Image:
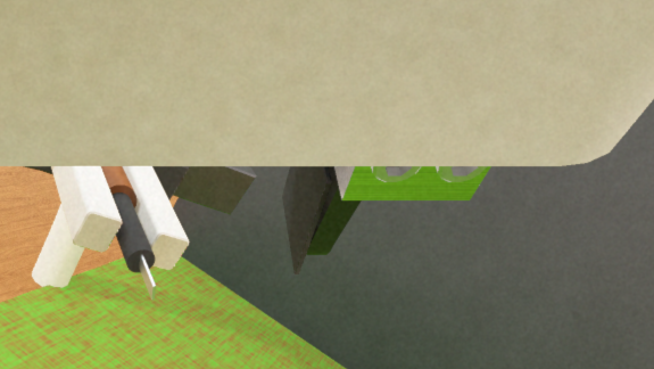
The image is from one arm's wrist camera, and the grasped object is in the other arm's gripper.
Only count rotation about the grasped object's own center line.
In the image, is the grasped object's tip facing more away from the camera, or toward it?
toward

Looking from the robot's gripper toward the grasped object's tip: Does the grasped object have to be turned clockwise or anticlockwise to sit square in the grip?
anticlockwise

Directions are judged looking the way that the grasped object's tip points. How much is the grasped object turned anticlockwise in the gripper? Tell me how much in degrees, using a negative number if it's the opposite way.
-24.0
